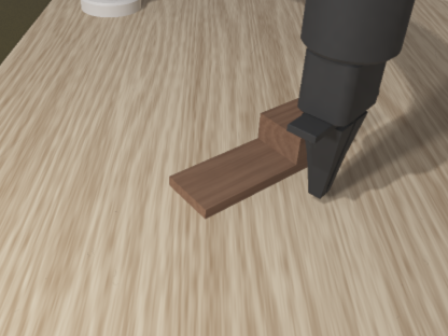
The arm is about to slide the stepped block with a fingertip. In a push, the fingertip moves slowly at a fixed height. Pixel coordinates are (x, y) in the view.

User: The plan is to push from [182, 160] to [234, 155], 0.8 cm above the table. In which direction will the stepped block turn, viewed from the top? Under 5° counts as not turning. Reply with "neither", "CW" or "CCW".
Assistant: CCW
